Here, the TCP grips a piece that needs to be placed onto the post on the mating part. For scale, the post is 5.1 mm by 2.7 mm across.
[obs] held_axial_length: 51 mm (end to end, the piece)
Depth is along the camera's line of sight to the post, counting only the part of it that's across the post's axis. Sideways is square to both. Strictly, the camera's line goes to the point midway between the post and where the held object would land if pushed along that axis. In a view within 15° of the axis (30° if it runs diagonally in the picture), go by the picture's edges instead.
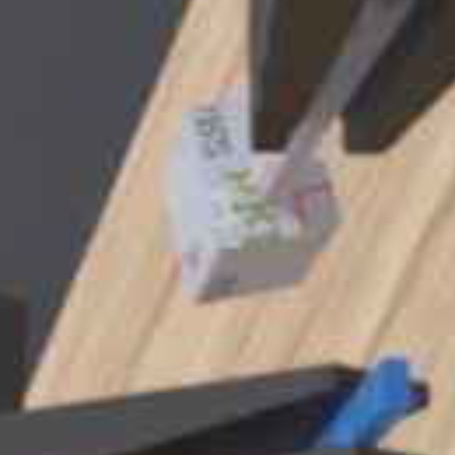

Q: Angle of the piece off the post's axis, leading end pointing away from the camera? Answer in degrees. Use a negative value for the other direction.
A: 3
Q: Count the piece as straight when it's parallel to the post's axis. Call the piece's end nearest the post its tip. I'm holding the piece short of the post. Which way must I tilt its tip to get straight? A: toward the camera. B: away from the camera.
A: A
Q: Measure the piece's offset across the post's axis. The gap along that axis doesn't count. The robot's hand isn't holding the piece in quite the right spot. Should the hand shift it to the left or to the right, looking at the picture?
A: It should shift it to the right.
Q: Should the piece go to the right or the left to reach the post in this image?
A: The right
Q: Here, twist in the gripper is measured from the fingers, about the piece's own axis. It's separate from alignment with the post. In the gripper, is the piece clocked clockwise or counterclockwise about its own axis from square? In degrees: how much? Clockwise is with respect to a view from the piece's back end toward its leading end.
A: 14° counterclockwise
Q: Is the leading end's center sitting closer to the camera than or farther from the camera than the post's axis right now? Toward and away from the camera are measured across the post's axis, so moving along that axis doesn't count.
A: farther
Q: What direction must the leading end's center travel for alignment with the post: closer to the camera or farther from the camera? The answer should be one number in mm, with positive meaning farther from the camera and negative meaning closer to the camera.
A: -3.8
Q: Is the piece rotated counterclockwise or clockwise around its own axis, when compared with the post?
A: counterclockwise
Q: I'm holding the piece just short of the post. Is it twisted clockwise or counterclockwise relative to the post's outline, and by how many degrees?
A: Counterclockwise, 14 degrees.
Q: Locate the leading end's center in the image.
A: x=231, y=231
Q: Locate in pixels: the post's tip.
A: x=396, y=382
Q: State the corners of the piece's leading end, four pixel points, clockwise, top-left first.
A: x=159, y=178, x=270, y=156, x=304, y=285, x=192, y=308
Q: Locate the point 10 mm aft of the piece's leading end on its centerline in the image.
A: x=252, y=189
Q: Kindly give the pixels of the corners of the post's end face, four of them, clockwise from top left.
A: x=382, y=357, x=409, y=358, x=411, y=406, x=384, y=406
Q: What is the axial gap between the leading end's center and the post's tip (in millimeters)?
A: 3.0
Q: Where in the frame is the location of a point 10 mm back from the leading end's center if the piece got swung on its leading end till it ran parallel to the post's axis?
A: x=252, y=183
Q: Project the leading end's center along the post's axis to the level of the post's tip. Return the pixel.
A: x=226, y=245
